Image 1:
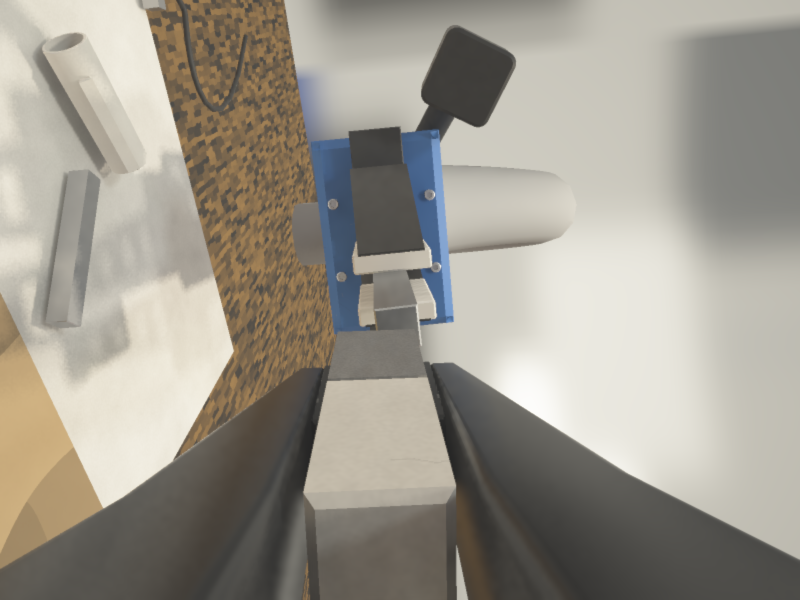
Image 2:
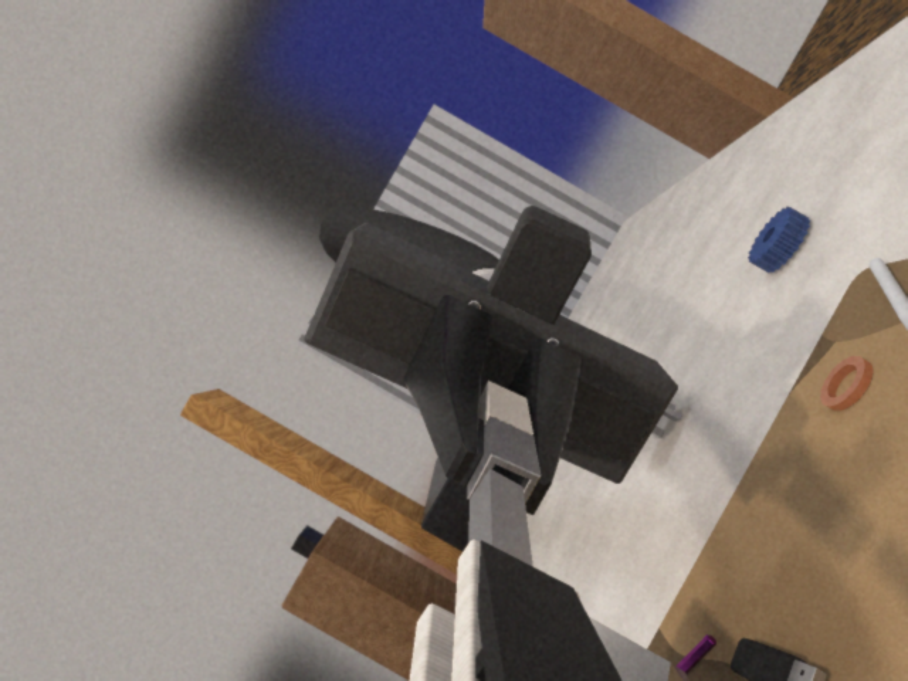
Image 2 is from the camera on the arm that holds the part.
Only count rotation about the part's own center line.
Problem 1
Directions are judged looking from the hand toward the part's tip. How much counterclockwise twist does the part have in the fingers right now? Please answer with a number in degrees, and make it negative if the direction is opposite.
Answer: -1

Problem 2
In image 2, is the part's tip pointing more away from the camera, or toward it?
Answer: Away

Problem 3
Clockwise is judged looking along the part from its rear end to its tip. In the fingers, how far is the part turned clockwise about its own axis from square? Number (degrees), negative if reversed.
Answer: 1
